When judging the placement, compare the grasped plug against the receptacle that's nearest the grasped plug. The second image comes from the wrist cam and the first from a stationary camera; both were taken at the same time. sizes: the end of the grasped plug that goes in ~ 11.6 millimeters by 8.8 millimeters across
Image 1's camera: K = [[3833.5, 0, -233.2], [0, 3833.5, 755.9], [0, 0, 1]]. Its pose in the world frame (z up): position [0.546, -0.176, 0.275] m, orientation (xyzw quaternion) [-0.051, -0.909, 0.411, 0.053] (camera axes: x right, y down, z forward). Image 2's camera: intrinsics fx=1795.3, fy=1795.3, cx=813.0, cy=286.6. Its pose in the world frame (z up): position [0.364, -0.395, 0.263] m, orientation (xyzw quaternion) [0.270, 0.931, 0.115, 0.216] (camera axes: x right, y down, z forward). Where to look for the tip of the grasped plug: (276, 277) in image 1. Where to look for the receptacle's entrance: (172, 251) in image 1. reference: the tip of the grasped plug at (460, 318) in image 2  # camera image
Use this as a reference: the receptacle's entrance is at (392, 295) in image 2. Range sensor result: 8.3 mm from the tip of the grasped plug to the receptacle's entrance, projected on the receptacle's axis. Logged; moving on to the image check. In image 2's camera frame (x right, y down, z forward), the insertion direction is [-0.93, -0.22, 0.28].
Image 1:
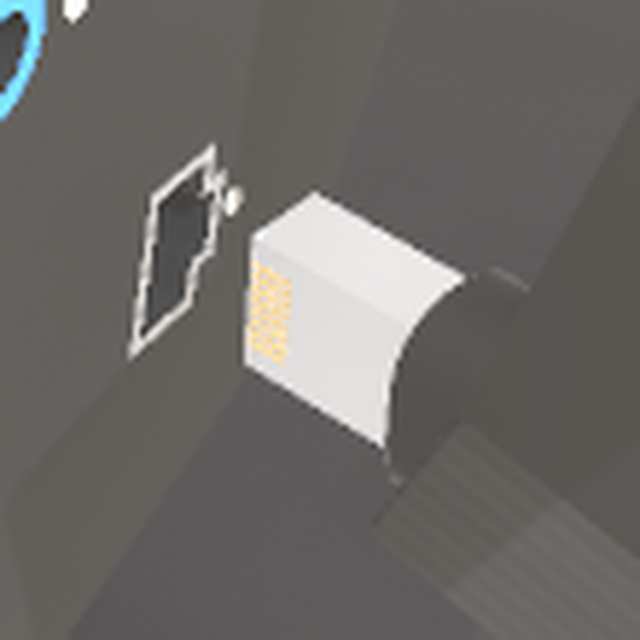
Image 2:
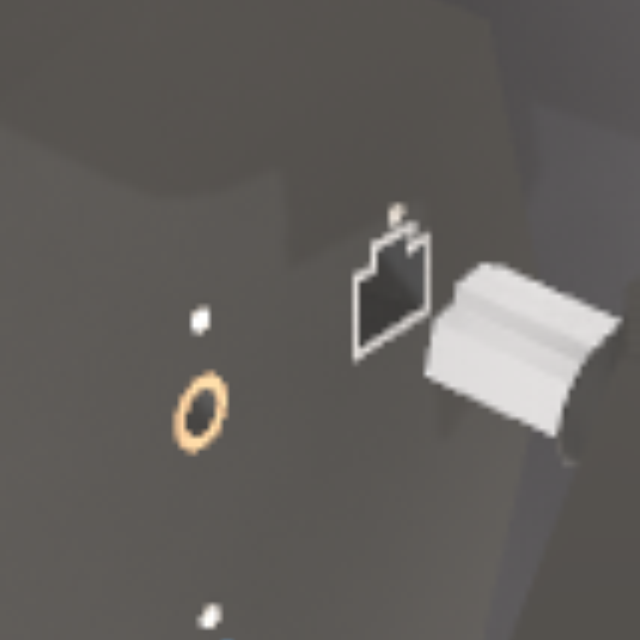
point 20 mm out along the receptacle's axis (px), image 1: (420, 352)
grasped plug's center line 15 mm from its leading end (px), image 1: (442, 374)
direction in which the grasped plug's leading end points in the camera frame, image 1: [-0.69, -0.51, 0.51]
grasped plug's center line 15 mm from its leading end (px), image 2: (598, 382)
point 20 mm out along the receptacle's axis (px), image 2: (576, 342)
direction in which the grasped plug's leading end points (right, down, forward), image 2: [-0.90, -0.40, 0.19]
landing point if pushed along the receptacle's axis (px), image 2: (385, 299)
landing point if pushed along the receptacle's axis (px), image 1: (174, 235)
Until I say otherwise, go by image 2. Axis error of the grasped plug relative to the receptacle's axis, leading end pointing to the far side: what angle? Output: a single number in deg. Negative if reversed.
-6
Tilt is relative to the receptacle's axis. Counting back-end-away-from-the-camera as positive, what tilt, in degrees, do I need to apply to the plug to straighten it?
-6 degrees
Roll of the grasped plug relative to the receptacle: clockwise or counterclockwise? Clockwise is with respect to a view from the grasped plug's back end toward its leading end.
counterclockwise
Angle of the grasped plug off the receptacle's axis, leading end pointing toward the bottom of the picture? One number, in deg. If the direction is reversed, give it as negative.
-10
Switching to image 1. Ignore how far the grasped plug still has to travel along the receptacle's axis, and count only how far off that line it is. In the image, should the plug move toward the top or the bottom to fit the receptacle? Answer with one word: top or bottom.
bottom
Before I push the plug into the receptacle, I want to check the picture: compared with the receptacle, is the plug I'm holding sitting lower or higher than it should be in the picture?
higher
